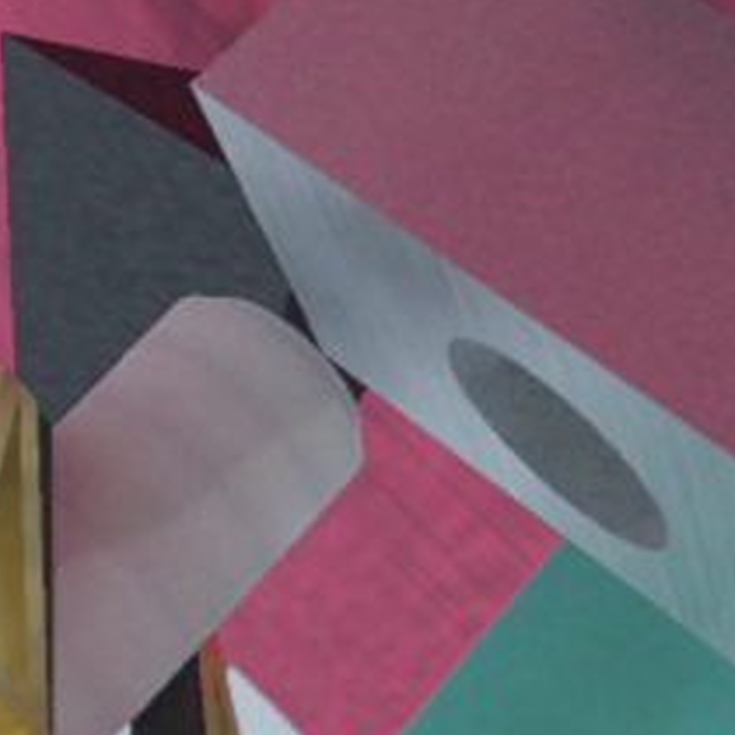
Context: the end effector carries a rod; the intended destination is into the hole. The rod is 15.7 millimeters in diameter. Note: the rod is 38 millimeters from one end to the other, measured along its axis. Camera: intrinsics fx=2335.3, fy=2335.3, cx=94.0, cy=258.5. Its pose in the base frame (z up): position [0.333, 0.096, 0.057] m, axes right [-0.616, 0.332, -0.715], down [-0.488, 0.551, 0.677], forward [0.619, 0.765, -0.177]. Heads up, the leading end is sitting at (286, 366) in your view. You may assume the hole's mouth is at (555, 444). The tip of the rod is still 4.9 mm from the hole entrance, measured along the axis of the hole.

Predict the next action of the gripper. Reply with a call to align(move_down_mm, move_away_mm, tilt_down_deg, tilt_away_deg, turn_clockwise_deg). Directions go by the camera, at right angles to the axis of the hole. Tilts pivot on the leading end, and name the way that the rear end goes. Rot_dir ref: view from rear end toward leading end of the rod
align(14.8, -14.6, -3, 9, 0)
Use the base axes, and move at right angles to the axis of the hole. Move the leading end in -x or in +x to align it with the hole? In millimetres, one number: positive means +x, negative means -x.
-20
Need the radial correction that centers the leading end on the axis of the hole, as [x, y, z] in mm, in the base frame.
[-20.2, -5.0, 0.0]
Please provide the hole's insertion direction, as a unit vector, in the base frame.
[0.00, 0.00, -1.00]
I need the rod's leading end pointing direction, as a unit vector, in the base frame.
[0.12, 0.11, -0.99]
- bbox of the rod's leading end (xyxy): [217, 298, 357, 432]
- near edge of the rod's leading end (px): (306, 338)
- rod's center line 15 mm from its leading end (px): (131, 530)
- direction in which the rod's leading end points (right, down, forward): [0.67, -0.66, 0.34]
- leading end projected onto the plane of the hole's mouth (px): (338, 314)
